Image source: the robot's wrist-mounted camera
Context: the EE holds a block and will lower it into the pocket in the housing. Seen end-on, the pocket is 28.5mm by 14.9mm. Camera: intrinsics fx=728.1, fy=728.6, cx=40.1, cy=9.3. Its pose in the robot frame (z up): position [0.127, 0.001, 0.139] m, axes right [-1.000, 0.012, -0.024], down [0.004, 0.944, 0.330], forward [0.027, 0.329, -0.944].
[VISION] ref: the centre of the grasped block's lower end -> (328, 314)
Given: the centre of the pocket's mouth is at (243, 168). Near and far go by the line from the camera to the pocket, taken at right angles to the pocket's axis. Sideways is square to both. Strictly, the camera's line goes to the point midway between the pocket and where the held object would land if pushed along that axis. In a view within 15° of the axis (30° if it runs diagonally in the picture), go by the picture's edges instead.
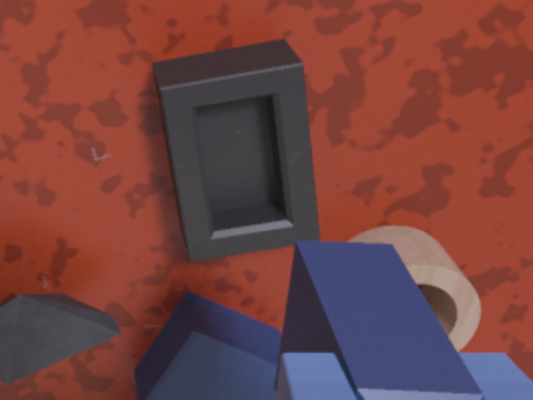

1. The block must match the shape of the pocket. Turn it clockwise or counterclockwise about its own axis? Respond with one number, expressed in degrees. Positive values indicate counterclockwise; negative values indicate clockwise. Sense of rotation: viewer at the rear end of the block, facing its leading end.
12
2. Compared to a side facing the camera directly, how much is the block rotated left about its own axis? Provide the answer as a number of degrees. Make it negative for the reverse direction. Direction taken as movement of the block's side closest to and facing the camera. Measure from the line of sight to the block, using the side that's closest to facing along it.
-25
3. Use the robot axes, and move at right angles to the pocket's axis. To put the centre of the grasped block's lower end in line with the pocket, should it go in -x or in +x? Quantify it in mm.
+x, 2 mm
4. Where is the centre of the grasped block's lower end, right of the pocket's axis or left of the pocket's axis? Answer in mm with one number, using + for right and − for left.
3
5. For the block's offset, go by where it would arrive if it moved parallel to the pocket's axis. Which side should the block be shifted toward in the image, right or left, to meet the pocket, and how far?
Left, 3 mm
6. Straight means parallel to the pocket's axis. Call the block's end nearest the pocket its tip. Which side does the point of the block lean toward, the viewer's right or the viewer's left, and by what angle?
The viewer's right, 2°
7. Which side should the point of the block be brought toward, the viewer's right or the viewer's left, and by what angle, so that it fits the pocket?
The viewer's left, 2°
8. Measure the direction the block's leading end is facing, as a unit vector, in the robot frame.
[-0.04, -0.02, -1.00]
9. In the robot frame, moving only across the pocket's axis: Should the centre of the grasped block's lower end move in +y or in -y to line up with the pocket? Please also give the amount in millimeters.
+y, 1 mm
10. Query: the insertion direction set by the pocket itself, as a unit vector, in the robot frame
[0.00, 0.00, -1.00]
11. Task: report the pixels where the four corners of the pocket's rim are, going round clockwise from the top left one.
(196, 111), (274, 98), (288, 222), (215, 234)
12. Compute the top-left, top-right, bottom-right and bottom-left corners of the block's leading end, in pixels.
(299, 241), (382, 244), (355, 382), (279, 378)
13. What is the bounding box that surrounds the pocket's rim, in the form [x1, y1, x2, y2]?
[196, 98, 288, 234]
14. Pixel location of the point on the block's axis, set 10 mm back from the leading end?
(352, 370)
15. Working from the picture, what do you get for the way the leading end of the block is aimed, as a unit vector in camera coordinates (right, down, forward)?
[0.06, -0.35, 0.94]
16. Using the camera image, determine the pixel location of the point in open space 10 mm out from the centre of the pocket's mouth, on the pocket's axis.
(256, 197)
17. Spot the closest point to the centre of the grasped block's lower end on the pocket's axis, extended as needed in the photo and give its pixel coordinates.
(311, 320)
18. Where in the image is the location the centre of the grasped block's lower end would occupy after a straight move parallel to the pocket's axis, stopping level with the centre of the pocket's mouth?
(256, 163)
